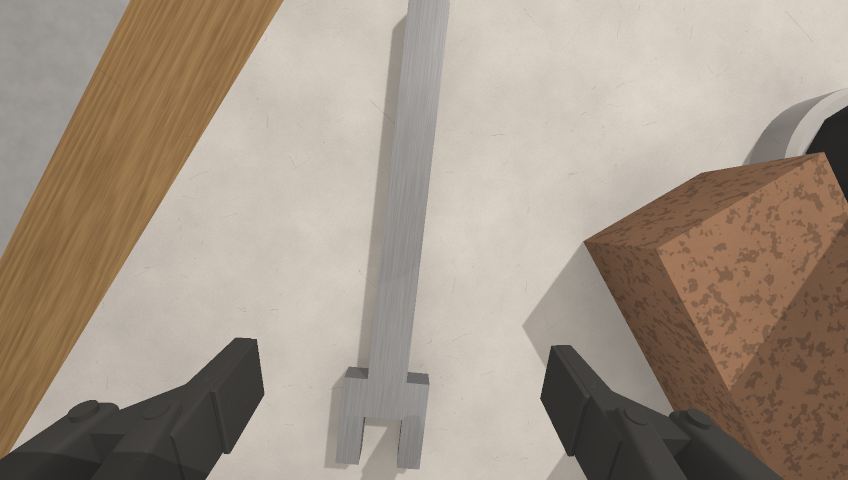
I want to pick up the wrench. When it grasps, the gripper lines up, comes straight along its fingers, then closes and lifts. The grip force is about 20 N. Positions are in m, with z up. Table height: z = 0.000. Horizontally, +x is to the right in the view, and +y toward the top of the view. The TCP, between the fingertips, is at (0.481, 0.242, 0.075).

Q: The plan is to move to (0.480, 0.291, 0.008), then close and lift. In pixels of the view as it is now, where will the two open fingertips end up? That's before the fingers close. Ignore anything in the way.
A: (318, 217) and (492, 224)

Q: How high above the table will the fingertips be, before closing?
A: 0.008 m

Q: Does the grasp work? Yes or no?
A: Yes
